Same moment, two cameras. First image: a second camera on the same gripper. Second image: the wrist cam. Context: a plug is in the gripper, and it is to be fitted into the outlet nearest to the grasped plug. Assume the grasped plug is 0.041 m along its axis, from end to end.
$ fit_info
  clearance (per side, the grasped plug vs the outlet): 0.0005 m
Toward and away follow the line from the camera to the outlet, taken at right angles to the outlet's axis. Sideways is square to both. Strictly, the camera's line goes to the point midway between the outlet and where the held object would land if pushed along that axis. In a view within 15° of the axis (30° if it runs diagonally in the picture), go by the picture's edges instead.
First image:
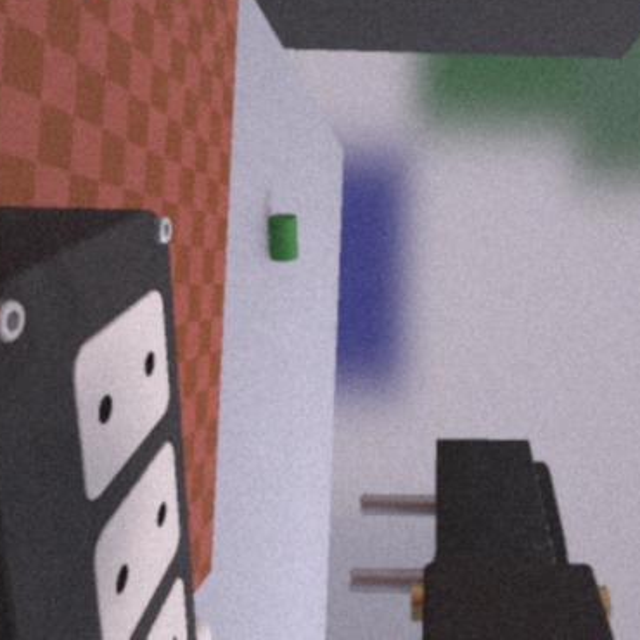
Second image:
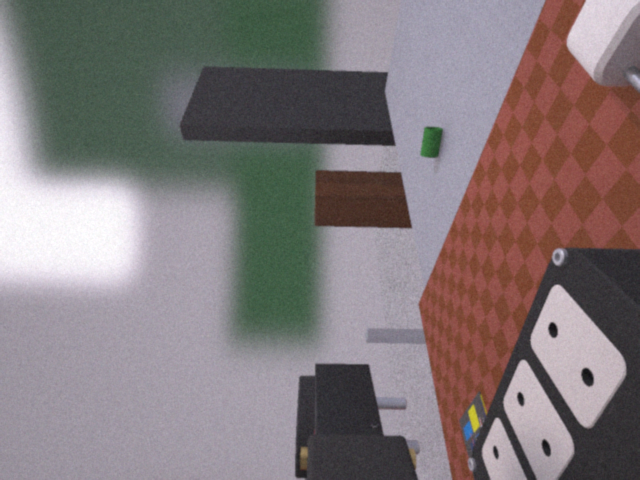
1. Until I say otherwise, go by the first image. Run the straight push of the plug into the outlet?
Not yet. Roll the plug 9.0° clockwise, as seen from its back end. Move the plug 1.3 mm down in the image and 1.3 mm away from the camera. Then push it straight in.
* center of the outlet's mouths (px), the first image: (143, 544)
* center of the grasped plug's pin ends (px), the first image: (355, 540)
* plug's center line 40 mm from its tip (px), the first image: (548, 542)
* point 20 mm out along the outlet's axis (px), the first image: (241, 545)
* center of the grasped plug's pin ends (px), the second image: (411, 424)
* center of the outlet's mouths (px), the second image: (532, 422)
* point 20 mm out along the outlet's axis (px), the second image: (477, 421)
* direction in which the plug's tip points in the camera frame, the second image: [1.00, 0.02, 0.02]
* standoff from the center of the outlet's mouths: 43.5 mm
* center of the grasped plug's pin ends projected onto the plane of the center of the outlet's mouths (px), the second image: (531, 425)
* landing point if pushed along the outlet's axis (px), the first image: (142, 537)
